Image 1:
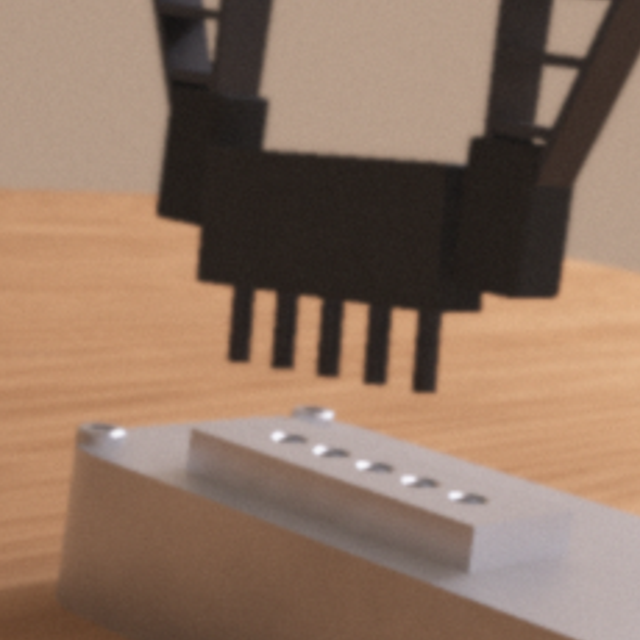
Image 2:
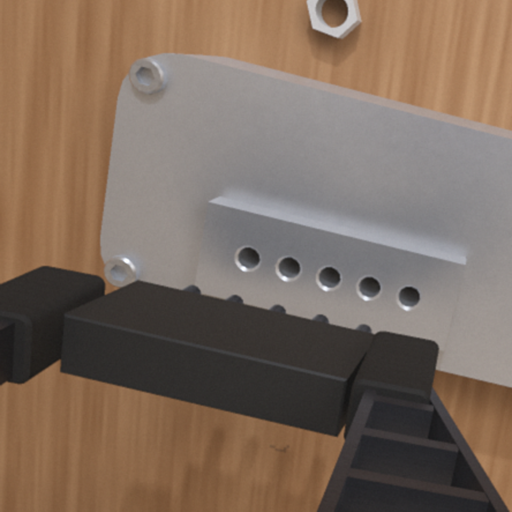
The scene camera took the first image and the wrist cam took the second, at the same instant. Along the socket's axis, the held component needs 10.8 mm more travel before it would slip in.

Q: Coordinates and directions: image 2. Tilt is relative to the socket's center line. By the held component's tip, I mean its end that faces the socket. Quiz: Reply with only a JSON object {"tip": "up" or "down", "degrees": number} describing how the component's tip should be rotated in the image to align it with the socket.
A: {"tip": "up", "degrees": 2}
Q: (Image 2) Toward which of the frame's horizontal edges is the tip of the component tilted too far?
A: Toward the bottom edge
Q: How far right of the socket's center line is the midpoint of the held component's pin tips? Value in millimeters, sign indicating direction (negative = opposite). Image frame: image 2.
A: -6.9
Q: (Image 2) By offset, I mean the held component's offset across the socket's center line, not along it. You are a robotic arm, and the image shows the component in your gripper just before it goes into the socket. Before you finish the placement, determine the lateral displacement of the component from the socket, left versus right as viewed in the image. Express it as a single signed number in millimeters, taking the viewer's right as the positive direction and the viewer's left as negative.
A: -6.9 mm
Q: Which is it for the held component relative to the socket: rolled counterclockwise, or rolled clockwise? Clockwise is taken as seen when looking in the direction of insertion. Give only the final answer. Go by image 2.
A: counterclockwise
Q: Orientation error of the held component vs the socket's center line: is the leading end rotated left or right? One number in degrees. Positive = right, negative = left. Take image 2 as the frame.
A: 5
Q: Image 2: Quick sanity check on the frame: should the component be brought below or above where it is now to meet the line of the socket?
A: Above
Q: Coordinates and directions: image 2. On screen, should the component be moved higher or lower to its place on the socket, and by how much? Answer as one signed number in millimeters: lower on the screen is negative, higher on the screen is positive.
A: +3.2 mm
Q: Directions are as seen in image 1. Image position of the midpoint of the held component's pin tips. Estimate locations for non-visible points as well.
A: x=327, y=376
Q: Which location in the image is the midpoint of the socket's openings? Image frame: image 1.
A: x=376, y=467
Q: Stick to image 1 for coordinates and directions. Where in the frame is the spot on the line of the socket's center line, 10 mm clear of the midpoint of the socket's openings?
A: x=386, y=390
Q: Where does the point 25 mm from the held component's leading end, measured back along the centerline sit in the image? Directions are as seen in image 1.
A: x=342, y=180
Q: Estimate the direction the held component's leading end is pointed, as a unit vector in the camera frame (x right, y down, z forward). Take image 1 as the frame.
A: [-0.08, 1.00, -0.01]
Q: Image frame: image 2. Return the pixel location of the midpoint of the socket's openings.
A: x=329, y=278
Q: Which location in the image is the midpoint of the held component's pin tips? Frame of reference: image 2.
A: x=277, y=312
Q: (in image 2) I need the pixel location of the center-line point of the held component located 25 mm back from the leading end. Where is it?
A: x=211, y=367
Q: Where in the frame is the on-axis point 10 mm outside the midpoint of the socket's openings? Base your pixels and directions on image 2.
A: x=316, y=294
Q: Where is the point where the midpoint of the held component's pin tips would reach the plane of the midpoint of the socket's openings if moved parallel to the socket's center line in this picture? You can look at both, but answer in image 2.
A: x=294, y=293
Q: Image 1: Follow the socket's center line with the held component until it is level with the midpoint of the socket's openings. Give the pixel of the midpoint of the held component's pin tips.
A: x=316, y=459
